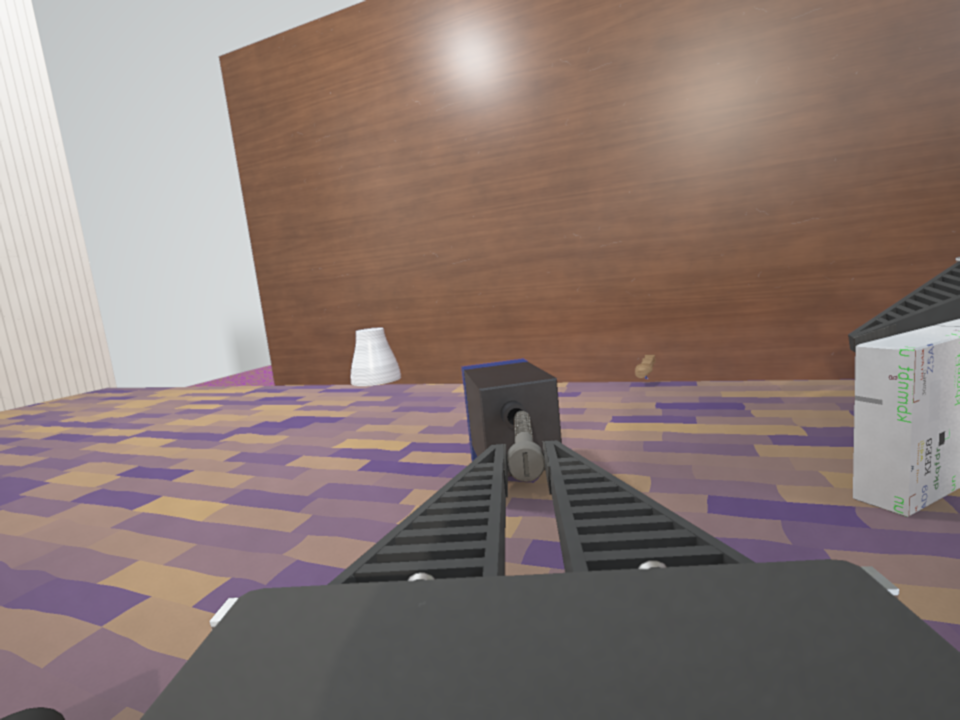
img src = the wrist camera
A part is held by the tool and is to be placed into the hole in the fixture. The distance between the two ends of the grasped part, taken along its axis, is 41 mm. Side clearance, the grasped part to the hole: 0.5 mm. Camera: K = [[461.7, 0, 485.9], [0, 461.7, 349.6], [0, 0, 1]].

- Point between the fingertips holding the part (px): (525, 455)

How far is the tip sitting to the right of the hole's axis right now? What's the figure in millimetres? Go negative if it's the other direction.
1
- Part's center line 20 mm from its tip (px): (523, 437)
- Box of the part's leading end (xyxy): [514, 411, 529, 425]
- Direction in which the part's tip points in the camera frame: [0.05, -0.18, 0.98]
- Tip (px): (522, 418)
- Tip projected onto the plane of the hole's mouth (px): (519, 415)
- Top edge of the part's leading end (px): (522, 411)

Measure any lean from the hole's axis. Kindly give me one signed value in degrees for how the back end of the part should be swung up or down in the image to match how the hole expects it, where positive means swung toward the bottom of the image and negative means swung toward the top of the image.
-3.2°

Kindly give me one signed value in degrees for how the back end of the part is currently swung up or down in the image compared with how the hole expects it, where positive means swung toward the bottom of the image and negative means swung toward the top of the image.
+3.2°
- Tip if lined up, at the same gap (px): (518, 419)

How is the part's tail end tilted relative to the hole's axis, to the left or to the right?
Left

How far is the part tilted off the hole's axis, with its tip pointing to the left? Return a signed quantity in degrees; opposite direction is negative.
-13.2
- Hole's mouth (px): (515, 416)

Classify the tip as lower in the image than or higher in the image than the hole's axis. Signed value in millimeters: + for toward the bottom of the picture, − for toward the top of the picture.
0
